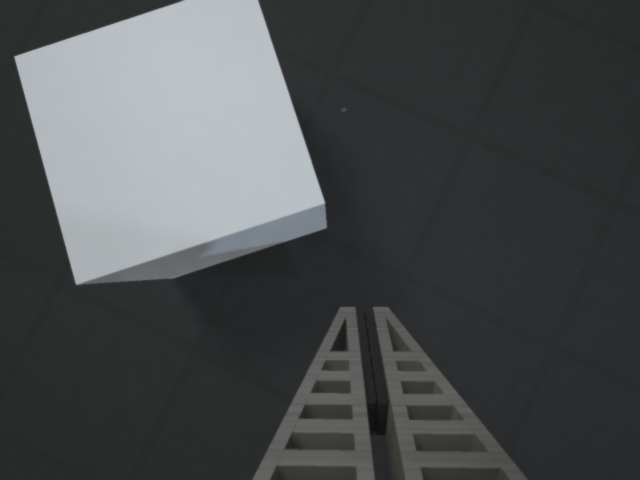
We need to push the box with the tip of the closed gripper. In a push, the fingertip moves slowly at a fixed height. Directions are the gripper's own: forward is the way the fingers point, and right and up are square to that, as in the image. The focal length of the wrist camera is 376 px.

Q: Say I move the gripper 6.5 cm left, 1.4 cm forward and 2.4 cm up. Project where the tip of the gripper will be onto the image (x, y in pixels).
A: (152, 231)

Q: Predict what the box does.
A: It slides, and turns clockwise by about 30° (seen from above).
